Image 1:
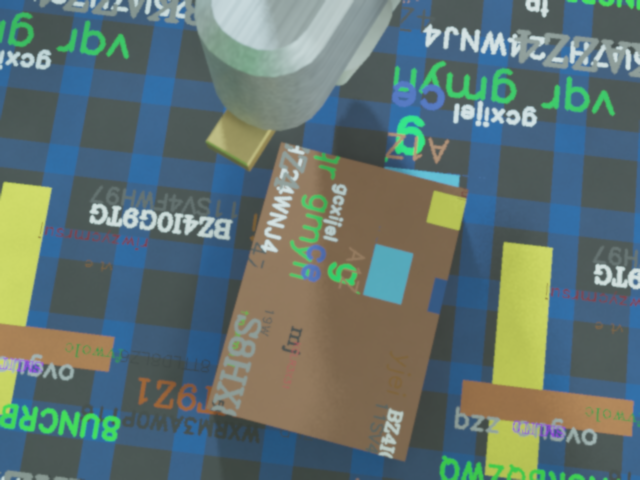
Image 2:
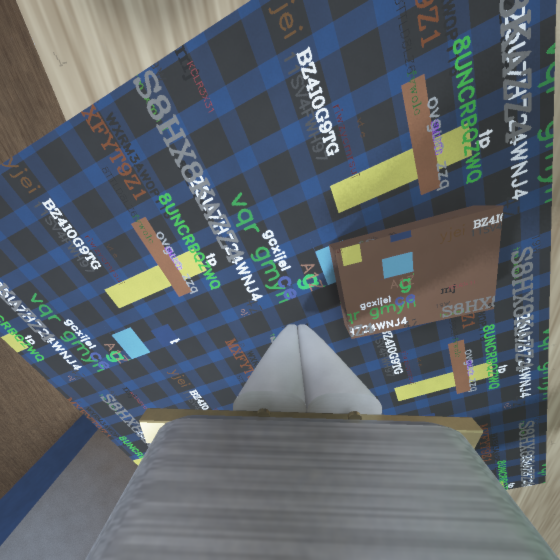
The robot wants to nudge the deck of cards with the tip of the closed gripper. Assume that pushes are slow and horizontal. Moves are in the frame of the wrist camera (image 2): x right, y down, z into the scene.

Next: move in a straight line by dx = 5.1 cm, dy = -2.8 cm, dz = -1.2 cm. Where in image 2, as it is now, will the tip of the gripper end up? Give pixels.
[373, 292]

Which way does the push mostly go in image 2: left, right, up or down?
right

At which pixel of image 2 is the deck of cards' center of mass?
[409, 275]

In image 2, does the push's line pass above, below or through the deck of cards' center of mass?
Through it

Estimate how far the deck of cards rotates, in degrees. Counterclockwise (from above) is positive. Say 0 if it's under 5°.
0

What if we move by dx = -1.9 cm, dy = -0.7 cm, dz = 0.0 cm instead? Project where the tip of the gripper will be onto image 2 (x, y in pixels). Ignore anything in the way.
[271, 320]

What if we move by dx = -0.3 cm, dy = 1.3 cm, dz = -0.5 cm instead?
[293, 348]
